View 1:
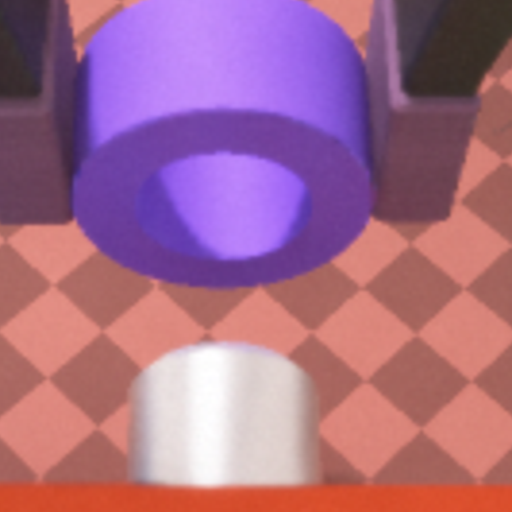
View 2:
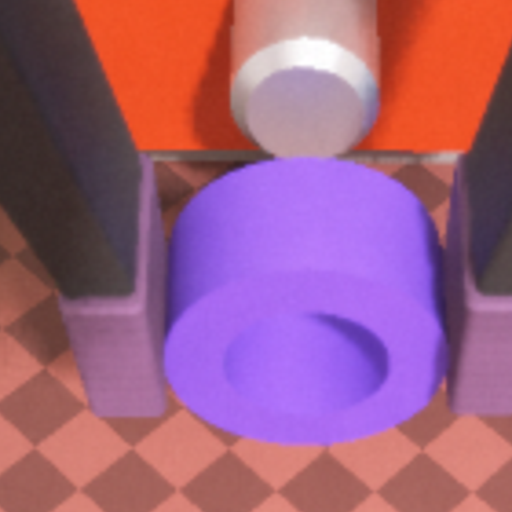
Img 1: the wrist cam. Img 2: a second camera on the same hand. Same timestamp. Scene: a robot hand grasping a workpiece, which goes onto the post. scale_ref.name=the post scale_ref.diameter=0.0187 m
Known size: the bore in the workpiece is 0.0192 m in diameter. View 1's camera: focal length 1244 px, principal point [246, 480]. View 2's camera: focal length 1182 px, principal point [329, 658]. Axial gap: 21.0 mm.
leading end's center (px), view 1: [223, 209]
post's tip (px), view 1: [223, 377]
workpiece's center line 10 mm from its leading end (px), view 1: [222, 133]
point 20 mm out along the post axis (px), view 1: [224, 206]
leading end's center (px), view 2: [305, 260]
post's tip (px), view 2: [304, 116]
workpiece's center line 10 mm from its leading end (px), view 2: [306, 329]
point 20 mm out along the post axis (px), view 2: [304, 241]
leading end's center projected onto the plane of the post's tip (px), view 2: [306, 129]
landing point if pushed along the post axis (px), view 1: [222, 387]
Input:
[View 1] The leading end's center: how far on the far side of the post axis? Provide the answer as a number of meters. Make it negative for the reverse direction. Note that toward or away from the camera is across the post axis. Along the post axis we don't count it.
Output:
0.002
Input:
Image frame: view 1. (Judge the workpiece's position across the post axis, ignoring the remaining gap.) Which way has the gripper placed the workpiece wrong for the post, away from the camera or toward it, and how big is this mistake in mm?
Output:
Away from the camera, 2 mm.
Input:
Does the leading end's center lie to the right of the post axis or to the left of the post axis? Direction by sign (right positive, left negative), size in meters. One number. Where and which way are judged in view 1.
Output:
0.000
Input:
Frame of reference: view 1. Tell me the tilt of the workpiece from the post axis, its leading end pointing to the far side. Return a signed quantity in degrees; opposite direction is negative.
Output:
0
